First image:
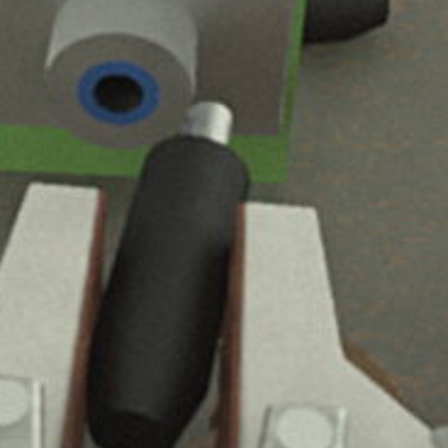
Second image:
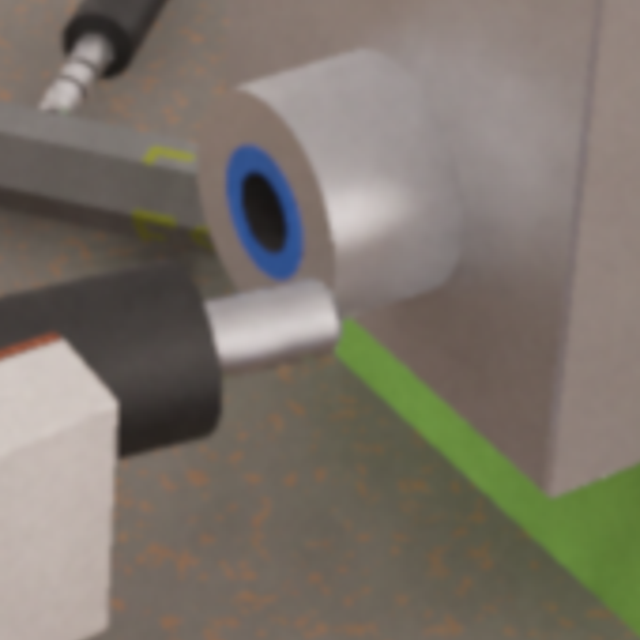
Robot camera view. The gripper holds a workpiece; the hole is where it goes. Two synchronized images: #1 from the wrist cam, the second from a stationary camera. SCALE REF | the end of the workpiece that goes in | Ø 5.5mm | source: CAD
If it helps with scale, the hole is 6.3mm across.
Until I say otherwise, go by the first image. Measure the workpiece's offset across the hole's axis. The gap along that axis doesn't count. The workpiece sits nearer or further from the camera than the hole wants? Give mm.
Further, 1 mm.
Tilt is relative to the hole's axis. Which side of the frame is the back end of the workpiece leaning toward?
Left
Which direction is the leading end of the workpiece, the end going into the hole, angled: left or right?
right
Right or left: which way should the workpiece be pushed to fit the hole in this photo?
It should be pushed to the left.
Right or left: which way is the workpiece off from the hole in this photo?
It's off to the right.
